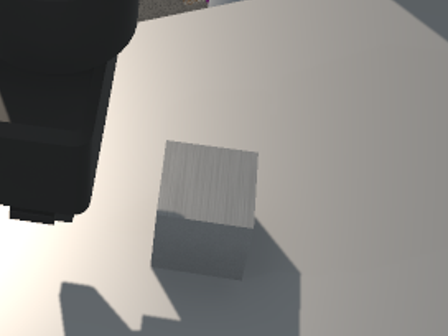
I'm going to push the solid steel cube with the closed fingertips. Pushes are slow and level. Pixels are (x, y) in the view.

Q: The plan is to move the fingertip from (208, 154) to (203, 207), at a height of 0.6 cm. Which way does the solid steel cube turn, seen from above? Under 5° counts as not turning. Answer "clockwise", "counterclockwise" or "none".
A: none
